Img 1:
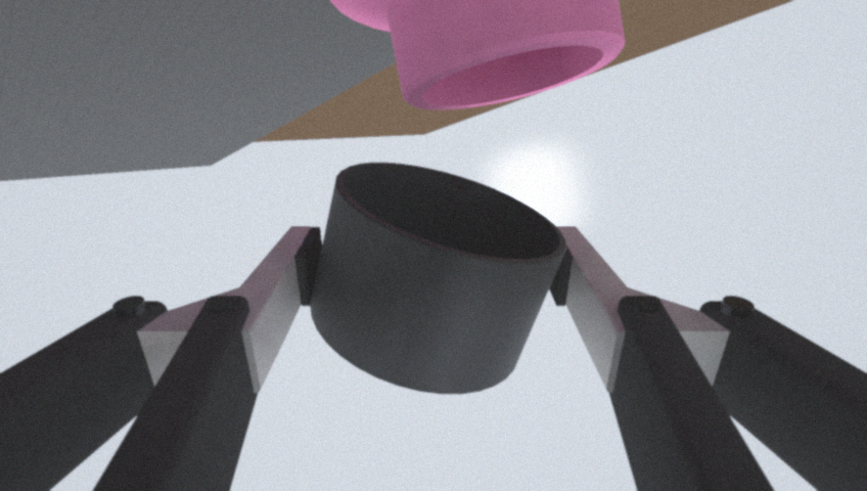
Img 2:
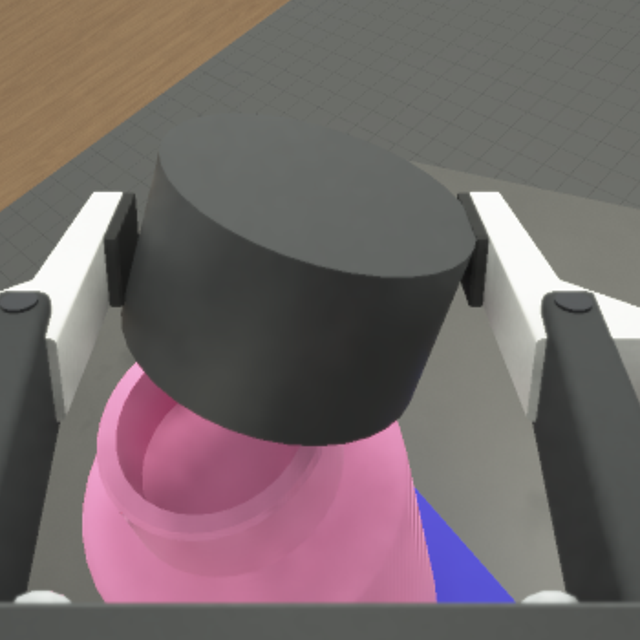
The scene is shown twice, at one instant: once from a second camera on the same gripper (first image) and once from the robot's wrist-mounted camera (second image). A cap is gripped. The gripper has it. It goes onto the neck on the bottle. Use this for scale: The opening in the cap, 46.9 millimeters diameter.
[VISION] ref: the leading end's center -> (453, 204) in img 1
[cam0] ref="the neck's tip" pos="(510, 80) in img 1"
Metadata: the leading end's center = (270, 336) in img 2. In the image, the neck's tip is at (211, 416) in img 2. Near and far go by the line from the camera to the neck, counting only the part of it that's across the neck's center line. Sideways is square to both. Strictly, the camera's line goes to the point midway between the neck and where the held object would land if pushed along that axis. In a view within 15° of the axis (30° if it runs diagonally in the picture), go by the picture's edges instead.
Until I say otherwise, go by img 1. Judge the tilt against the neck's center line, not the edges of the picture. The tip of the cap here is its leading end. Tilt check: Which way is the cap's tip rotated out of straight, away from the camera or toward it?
The tip is rotated 17.6° toward the camera.

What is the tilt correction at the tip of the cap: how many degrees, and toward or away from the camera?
17.6° away from the camera

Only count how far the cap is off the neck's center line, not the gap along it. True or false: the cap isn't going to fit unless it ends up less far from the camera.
False

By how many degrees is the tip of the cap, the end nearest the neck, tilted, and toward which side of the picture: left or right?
28.3° to the right

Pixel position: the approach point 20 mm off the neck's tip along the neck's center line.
(527, 175)

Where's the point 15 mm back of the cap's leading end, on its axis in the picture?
(434, 265)

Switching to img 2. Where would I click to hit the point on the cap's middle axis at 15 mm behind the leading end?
(294, 261)

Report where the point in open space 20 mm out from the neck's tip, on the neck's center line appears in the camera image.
(181, 357)

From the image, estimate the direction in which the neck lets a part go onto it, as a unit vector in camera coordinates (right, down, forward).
[0.19, 0.72, 0.67]

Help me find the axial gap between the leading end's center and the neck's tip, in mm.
23

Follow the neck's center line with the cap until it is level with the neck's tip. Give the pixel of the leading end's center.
(296, 408)

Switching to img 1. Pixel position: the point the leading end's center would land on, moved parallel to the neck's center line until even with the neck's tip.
(432, 95)

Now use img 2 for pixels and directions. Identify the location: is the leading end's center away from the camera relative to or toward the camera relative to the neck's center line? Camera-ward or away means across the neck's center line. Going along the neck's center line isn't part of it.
toward

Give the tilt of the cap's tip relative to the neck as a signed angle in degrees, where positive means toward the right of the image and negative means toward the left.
-32.0°

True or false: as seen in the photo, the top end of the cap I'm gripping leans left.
False

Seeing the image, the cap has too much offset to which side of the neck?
The right

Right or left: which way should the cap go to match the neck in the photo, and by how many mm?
Left, 15 mm
